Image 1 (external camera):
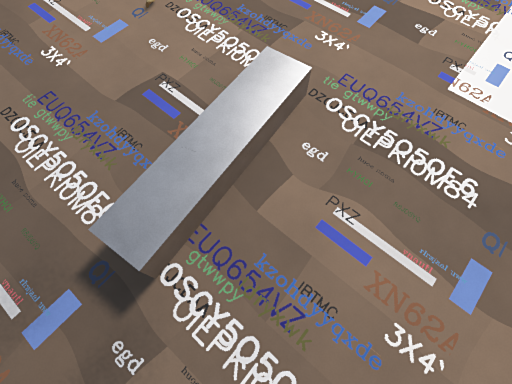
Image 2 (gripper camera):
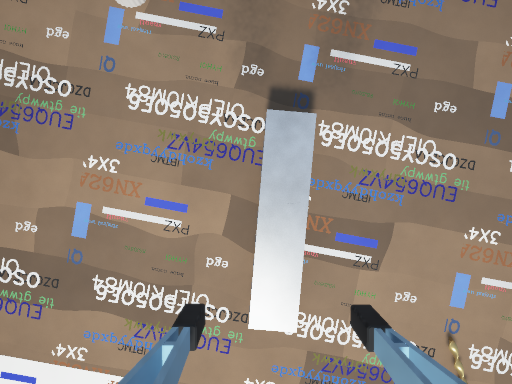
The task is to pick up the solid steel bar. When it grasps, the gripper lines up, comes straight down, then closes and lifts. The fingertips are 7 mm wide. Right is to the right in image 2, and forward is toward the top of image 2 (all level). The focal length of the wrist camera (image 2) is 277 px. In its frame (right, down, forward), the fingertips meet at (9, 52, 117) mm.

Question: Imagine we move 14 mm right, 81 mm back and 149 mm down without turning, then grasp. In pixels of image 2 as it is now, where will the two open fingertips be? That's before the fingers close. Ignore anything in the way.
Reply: (247, 323) and (310, 323)

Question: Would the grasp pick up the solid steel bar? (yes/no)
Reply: no
